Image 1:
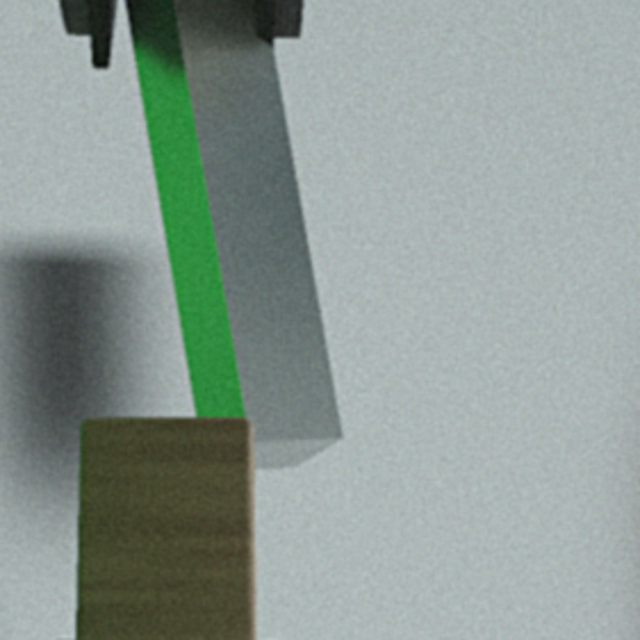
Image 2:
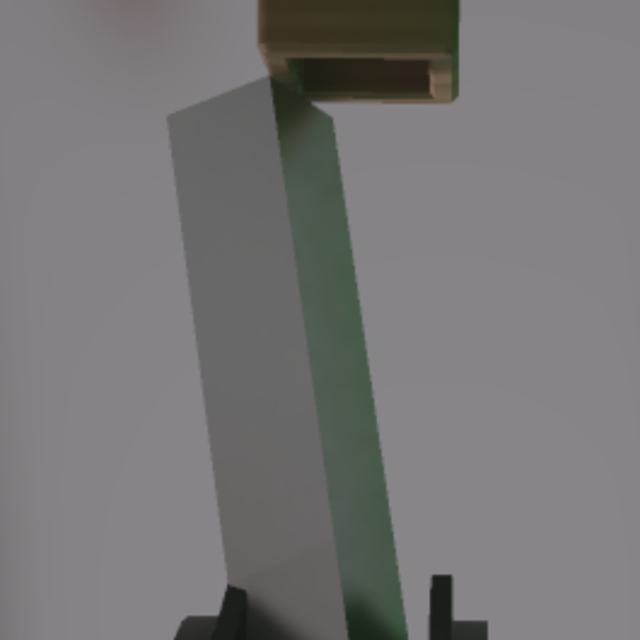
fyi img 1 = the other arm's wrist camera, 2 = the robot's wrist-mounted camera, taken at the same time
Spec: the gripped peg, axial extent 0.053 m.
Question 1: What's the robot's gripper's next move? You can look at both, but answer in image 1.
Tilt the gripped peg's rear end 9° right and 11° away from the camera, pivoting on its tip. Twist it 25° clockwise, as seen from its rear end. Shift the gripped peg 7 mm left and 4 mm towards the camera. Then slide it straight in.
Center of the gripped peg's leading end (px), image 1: (273, 455)
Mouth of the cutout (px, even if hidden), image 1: (170, 451)
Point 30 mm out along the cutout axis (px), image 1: (172, 90)
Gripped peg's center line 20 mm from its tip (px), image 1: (228, 197)
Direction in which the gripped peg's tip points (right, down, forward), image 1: [0.17, 0.98, -0.07]
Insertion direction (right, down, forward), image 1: [0.02, 0.96, -0.26]
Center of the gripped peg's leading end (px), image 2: (251, 116)
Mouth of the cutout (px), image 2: (363, 79)
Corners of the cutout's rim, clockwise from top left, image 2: (289, 59), (427, 60), (430, 98), (303, 96)
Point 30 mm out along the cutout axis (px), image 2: (358, 565)
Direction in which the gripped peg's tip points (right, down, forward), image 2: [-0.15, -0.98, 0.12]
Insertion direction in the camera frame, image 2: [0.01, -1.00, -0.07]
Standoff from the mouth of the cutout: 1 mm
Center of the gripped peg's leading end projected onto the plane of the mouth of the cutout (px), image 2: (251, 94)
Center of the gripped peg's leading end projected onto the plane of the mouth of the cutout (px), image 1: (273, 472)

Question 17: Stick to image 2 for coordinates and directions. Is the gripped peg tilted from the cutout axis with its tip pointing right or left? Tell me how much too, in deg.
8° left

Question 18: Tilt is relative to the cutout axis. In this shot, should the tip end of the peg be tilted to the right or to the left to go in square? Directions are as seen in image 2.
It should be tilted to the right.
